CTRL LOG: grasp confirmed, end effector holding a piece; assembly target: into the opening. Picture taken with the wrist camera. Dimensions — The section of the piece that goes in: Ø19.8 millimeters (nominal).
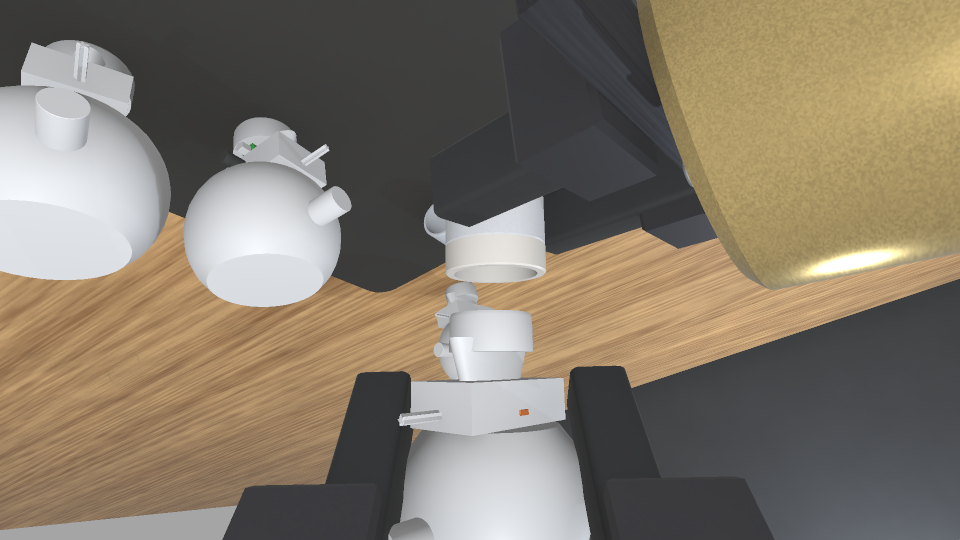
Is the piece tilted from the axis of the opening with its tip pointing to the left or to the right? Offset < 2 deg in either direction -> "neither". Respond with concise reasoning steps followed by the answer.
Tip at (490, 314)
30 mm back along its center line: (492, 446)
If it were straight, that would be at (492, 446)
The difference has a component of 0.0 px to the left
At about 4.4 px/mm, that's 0.0 / 4.4 = 0.0 mm
Its back end leans asin(0.0 / 30) = 0° that way
Answer: neither
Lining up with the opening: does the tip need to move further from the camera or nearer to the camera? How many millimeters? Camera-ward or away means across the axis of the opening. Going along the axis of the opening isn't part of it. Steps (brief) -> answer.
Tip at (490, 314), opening at (495, 274)
Gap along the axis ≈ 10.3 mm
Pushed straight in, it lands at (489, 272)
Its miss has a component of 2.3 px nearer to the camera
Scale that way ≈ 0.78 px/mm
Offset = 2.3 / 0.78 = 2.9 mm
Answer: further, 2.9 mm
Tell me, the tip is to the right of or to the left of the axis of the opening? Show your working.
Tip at (490, 314), opening at (495, 274)
Gap along the axis ≈ 10.3 mm
Pushed straight in, it lands at (489, 272)
Its miss has a component of 5.8 px to the left
Scale that way ≈ 4.03 px/mm
Offset = 5.8 / 4.03 = 1.4 mm
Answer: left
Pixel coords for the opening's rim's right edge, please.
(537, 273)
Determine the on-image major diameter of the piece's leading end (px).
78 px
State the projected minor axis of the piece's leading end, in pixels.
8 px
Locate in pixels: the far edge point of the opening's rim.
(495, 281)
